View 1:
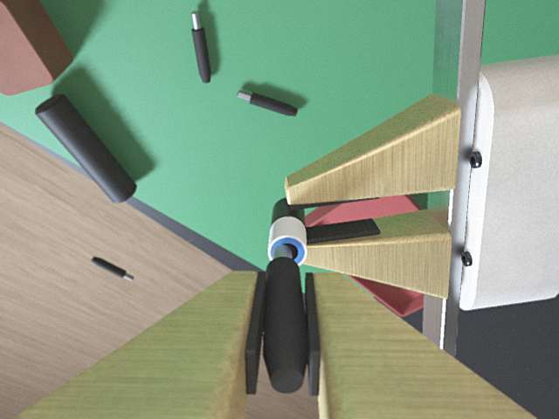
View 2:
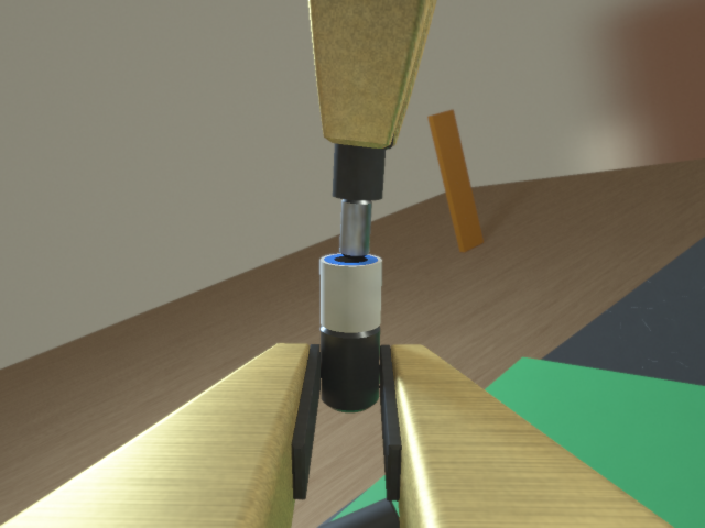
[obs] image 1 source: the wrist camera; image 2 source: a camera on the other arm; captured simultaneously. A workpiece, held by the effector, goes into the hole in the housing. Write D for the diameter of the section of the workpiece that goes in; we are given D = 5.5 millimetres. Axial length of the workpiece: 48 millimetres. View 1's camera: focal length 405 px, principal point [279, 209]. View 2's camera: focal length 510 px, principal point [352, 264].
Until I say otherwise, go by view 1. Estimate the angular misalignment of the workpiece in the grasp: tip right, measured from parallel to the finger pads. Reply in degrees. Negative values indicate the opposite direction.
-2

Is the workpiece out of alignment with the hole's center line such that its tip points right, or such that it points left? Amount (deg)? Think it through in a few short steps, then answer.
Tip at [282, 251]
30 mm back along its center line: [284, 317]
If it were straight, that would be at [278, 322]
The difference has a component of 5.7 px right
At about 4.59 px/mm, that's 5.7 / 4.59 = 1.2 mm
Its back end leans asin(1.2 / 30) = 2° that way, so its tip points left
Final answer: Left, 2°

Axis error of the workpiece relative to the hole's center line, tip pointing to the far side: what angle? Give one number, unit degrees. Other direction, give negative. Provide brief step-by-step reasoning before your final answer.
Tip at [282, 251]
30 mm back along its center line: [284, 317]
If it were straight, that would be at [278, 322]
The difference has a component of 5.5 px to the near side
At about 3.64 px/mm, that's 5.5 / 3.64 = 1.5 mm
Its back end leans asin(1.5 / 30) = 3° that way, so its tip points to the far side
Final answer: +3

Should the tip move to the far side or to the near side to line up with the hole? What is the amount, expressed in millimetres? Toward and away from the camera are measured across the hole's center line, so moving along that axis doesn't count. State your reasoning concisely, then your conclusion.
View 1: tip at [282, 251], hole at [287, 252]
View 2: tip at [354, 256], hole at [351, 259]
Let g be the gap along the axis, d the offset away from view 1's camera, and s the offset to the right in view 1
s ≈ -1.6 mm
In view 1 it looks -0.1 mm out along the axis: 0.51 g + 0.86 d + 0.01 s = -0.1
In view 2 it looks 0.6 mm out along the axis: 0.98 g + 0.03 d - 0.21 s = 0.6
Solving: g = 0.3 mm, d = -0.3 mm
Final answer: Far side, 0.3 mm

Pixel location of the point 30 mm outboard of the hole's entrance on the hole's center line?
[285, 323]

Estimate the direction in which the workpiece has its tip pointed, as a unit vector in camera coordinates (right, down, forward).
[-0.01, -0.37, 0.93]

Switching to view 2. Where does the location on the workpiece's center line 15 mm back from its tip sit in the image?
[358, 174]

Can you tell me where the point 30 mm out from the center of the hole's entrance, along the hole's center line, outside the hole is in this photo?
[352, 85]

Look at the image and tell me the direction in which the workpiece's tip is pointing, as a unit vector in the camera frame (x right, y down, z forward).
[-0.05, 0.96, 0.27]

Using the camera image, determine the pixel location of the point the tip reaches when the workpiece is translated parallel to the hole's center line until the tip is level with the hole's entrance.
[354, 257]

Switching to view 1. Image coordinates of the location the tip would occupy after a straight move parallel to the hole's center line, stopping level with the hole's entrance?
[282, 251]

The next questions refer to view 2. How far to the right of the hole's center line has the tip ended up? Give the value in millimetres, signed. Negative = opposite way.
+0.5

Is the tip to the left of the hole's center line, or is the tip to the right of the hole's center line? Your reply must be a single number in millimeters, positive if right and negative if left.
+0.5
